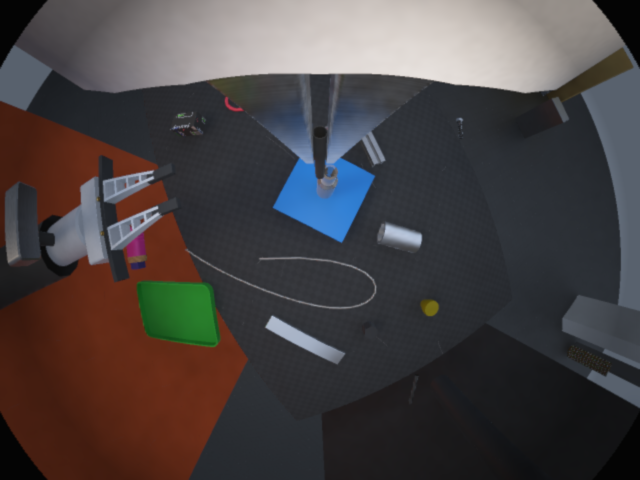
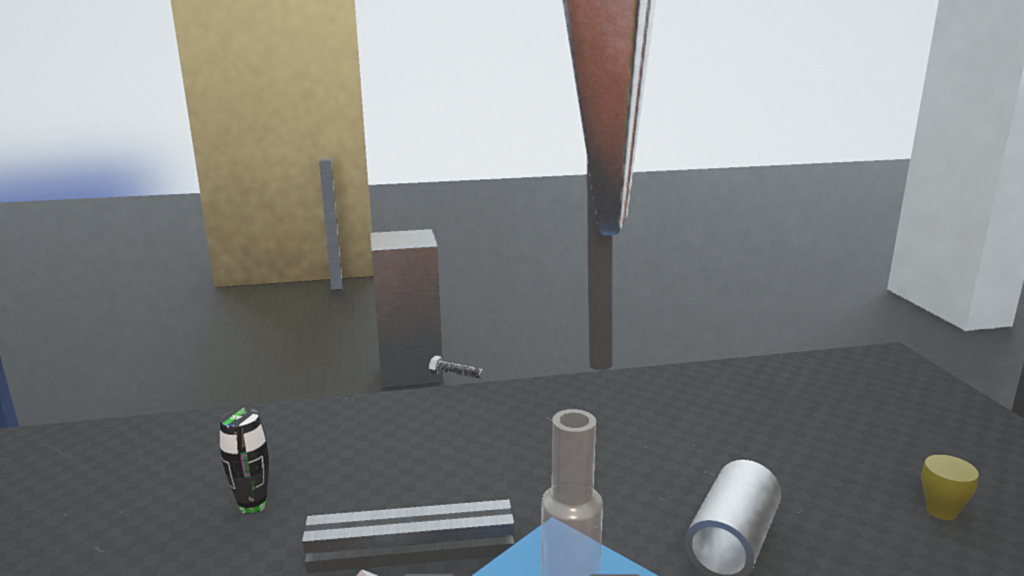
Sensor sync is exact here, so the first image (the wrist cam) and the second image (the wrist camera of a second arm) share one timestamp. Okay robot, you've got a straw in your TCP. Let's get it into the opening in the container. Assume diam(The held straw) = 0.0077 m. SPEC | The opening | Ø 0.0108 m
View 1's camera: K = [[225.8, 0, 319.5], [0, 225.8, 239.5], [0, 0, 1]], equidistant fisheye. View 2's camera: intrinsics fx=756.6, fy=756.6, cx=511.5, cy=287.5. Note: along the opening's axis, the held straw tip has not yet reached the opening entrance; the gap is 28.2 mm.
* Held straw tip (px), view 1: (319, 174)
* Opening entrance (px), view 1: (329, 171)
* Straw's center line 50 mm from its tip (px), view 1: (319, 152)
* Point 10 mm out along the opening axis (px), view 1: (330, 169)
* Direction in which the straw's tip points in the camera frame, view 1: [0.00, 0.00, 1.00]
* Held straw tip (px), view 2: (600, 365)
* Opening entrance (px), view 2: (574, 420)
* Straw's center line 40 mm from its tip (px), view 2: (599, 250)
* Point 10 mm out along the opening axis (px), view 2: (574, 395)
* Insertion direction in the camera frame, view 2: [0.01, 0.94, 0.35]
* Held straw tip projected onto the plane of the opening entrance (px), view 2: (597, 438)
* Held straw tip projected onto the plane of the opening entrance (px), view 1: (319, 182)

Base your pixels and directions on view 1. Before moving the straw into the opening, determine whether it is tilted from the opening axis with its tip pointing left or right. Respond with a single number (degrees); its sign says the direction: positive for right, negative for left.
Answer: 1

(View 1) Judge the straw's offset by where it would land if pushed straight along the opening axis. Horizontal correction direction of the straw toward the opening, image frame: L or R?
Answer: R

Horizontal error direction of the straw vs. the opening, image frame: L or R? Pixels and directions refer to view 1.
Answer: L

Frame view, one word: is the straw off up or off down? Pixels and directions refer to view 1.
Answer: down

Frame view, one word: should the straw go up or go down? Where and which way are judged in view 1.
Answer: up

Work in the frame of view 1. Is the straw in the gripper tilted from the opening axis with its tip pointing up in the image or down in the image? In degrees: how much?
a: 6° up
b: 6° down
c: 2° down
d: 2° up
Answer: c

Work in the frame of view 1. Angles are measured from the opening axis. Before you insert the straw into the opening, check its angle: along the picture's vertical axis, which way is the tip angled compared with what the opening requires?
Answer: Down
